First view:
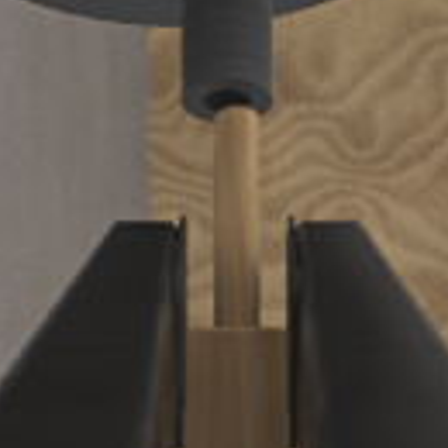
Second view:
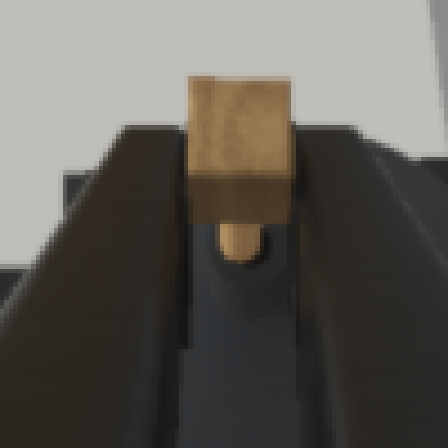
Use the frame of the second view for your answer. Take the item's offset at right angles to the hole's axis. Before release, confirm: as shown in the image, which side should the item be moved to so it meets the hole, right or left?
Right

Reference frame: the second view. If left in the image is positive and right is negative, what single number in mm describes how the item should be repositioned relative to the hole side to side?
-0.9 mm

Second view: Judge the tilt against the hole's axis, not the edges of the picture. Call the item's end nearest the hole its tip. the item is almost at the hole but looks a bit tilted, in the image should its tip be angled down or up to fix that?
its tip should be angled up.
